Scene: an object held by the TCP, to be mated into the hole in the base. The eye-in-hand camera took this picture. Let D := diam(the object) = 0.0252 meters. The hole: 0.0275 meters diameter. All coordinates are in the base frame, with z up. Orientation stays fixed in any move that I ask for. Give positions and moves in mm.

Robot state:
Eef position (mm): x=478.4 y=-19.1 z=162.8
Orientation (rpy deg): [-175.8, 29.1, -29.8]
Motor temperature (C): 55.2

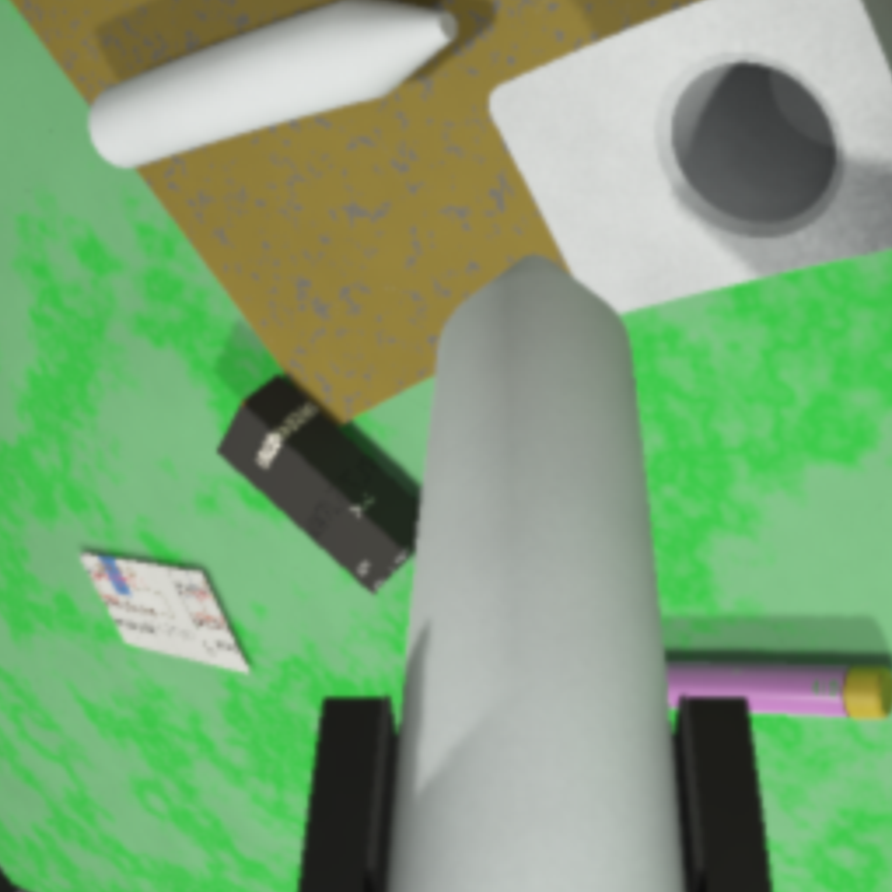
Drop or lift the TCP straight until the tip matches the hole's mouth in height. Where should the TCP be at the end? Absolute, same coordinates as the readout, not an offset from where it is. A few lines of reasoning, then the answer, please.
Now at x=478.4 y=-19.1 z=162.8
Move by x=0.0 y=0.0 z=-33.4
x: 478.4 + 0.0 = 478.4
y: -19.1 + 0.0 = -19.1
z: 162.8 - 33.4 = 129.4
So: x=478.4 y=-19.1 z=129.4
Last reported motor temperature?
55.2 C
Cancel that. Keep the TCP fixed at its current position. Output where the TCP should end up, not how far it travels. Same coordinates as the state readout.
x=478.4 y=-19.1 z=162.8
